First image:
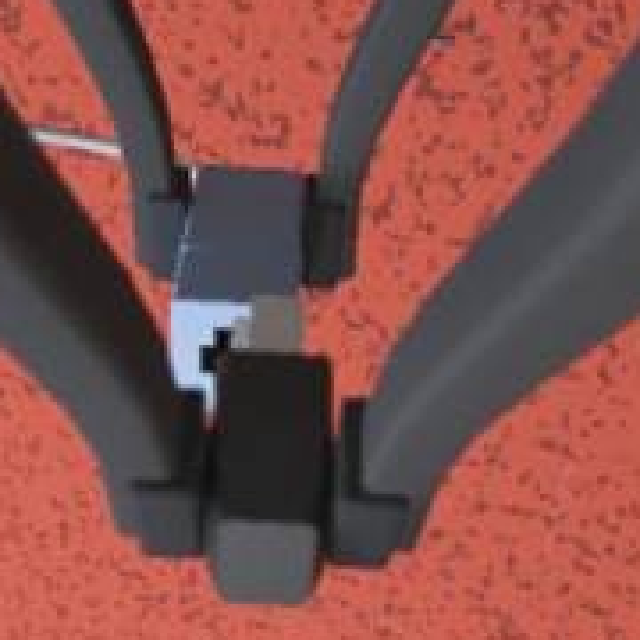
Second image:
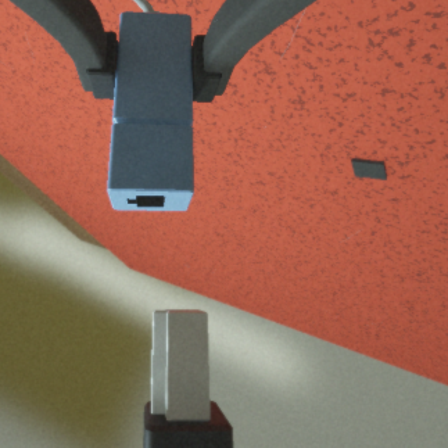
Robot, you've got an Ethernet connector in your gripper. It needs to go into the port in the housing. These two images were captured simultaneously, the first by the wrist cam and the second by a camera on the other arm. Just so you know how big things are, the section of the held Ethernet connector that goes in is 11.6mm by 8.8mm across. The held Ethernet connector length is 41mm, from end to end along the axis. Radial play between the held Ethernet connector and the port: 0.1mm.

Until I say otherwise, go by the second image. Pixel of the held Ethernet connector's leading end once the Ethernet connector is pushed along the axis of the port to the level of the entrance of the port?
(184, 179)
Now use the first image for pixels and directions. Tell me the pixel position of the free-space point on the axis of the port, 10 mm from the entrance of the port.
(231, 397)
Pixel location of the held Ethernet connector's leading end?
(276, 335)
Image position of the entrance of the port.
(235, 361)
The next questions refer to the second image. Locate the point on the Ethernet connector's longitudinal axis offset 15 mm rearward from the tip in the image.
(184, 411)
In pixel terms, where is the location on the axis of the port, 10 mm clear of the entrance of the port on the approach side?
(149, 244)
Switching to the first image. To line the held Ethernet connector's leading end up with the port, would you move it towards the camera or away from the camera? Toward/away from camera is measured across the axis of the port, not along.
away
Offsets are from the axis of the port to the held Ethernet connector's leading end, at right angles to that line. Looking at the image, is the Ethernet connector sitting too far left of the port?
No
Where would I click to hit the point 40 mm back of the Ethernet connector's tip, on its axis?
(265, 556)
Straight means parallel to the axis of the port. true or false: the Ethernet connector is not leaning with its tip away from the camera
true
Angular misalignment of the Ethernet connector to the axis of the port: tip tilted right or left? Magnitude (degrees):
0°
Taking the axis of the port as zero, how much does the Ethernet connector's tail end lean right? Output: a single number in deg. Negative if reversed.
0
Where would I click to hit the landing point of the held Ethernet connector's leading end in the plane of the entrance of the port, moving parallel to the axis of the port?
(281, 247)
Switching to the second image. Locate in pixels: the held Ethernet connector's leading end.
(184, 310)
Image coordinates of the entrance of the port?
(150, 201)
